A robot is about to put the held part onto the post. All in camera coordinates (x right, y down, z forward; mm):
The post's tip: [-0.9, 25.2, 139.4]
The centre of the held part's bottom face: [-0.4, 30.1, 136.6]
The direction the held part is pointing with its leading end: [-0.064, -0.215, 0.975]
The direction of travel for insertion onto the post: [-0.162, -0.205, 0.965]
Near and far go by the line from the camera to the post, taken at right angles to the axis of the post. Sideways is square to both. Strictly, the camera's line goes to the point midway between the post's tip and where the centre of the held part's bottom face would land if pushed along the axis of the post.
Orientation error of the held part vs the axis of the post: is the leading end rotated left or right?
Right
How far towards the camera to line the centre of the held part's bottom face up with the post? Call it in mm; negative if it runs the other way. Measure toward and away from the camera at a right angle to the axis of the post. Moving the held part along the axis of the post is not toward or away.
3.9
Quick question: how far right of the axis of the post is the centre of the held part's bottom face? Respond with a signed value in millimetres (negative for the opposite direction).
-1.6
